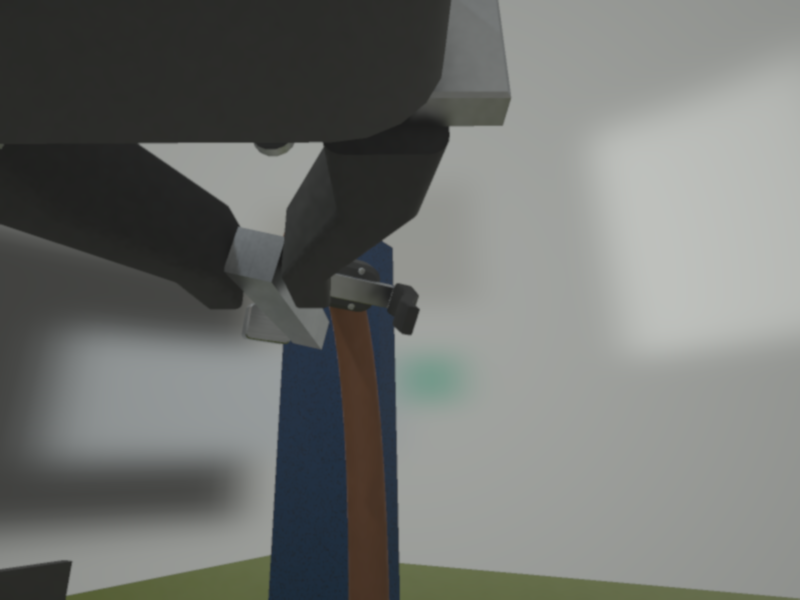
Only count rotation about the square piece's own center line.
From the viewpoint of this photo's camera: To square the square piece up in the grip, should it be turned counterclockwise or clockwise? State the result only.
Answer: Counterclockwise
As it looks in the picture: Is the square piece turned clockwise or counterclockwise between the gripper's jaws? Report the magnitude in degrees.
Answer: Clockwise, 14°
